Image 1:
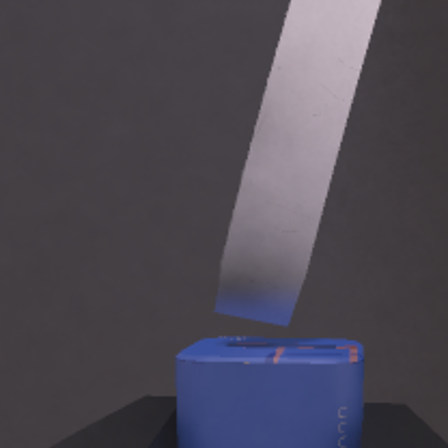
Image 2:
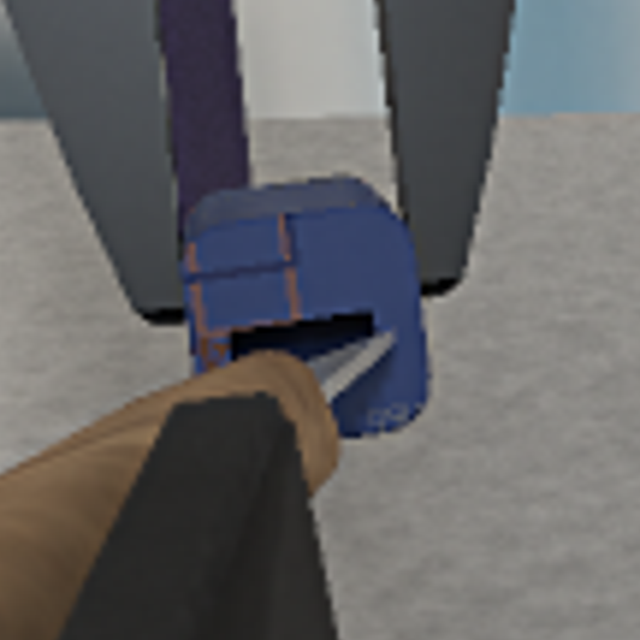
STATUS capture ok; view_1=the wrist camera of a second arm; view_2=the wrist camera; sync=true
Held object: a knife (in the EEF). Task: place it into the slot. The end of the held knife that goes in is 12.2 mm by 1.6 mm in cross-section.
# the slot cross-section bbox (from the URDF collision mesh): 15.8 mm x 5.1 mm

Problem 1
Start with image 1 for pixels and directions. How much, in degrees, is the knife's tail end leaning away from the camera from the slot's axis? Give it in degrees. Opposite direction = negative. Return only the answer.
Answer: -6

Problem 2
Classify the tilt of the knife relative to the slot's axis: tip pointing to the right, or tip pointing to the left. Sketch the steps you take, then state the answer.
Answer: Tip at (251, 318)
30 mm back along its center line: (303, 113)
If it were straight, that would be at (256, 110)
The difference has a component of 47.0 px to the right
At about 7.07 px/mm, that's 47.0 / 7.07 = 6.6 mm
Its tail end leans asin(6.6 / 30) = 13° that way, so its tip points to the left
Answer: left

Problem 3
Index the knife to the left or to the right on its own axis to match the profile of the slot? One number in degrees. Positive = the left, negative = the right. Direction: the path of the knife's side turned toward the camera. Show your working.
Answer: Across its tip, its midline runs from (214, 311) to (287, 326)
Matched to the slot, that would run from (214, 309) to (287, 328)
So it's rolled about 15° to the right
Answer: 15
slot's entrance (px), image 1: (280, 345)
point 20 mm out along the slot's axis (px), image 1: (283, 205)
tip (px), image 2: (347, 350)
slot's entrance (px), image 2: (303, 343)
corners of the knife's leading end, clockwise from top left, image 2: (298, 365), (392, 329), (395, 335), (301, 371)
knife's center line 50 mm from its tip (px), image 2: (241, 431)
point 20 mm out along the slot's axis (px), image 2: (313, 379)
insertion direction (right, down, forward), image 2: [-0.24, -0.13, 0.96]
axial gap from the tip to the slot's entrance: 3.7 mm
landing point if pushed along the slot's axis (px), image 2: (344, 344)
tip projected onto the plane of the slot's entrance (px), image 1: (250, 344)
